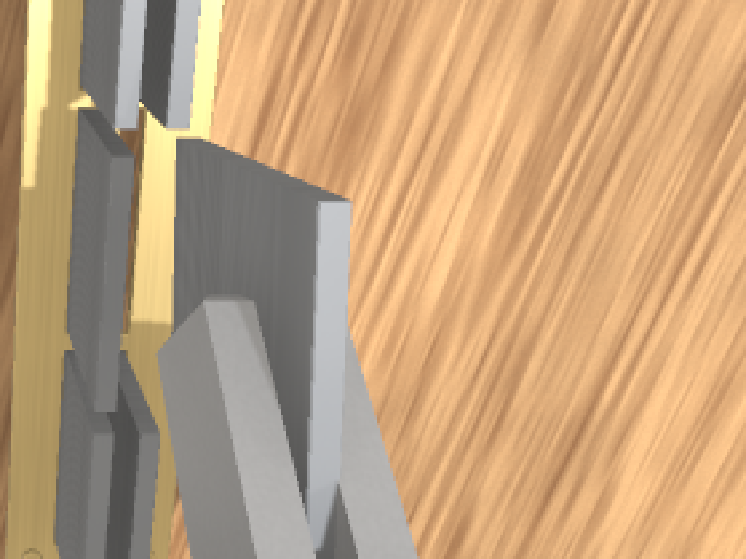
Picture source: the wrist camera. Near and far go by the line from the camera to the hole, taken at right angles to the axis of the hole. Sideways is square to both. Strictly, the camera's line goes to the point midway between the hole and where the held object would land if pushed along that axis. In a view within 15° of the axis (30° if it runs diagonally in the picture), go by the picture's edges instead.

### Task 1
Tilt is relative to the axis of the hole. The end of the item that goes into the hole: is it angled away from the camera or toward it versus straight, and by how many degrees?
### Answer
Away from the camera, 7°

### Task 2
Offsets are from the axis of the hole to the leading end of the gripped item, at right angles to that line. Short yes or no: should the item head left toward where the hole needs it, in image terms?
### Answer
Yes

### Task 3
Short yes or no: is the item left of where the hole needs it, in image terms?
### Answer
No

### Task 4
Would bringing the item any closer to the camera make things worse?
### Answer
Yes

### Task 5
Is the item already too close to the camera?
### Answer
Yes

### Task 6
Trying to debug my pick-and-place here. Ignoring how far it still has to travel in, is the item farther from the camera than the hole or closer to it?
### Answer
Closer

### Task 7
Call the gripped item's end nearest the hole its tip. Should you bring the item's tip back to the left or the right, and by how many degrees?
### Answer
The right, 7°

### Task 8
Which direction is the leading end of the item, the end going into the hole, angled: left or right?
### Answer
left
